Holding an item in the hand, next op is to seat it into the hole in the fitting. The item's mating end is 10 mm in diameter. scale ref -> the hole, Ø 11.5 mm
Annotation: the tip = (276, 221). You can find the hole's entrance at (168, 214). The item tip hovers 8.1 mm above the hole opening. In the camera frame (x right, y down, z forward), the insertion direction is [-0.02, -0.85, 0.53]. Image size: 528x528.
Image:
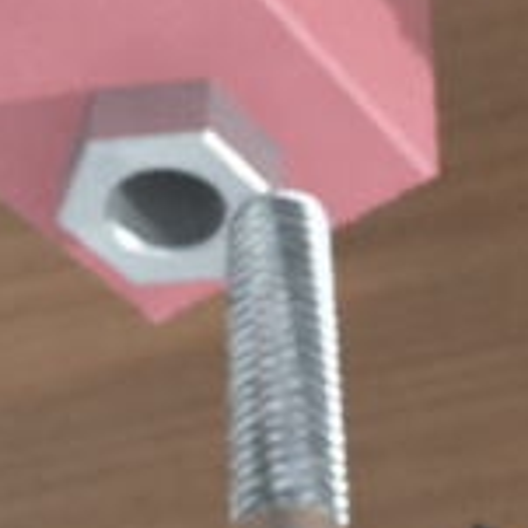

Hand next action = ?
Tilt the item's back end 3 degrees left and 3 degrees closer to the camera, pivoting on its tip. Shift the item 10.6 mm left and 8.3 mm farther from the camera. Then push it straight in.

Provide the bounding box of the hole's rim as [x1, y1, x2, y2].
[111, 172, 225, 254]

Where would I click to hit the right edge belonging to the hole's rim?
(225, 218)

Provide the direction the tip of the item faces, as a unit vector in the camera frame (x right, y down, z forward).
[-0.06, -0.88, 0.47]

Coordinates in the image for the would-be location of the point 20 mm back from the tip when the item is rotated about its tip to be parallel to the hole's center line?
(273, 387)

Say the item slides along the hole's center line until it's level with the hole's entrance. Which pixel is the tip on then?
(277, 161)

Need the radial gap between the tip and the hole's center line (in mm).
13.4
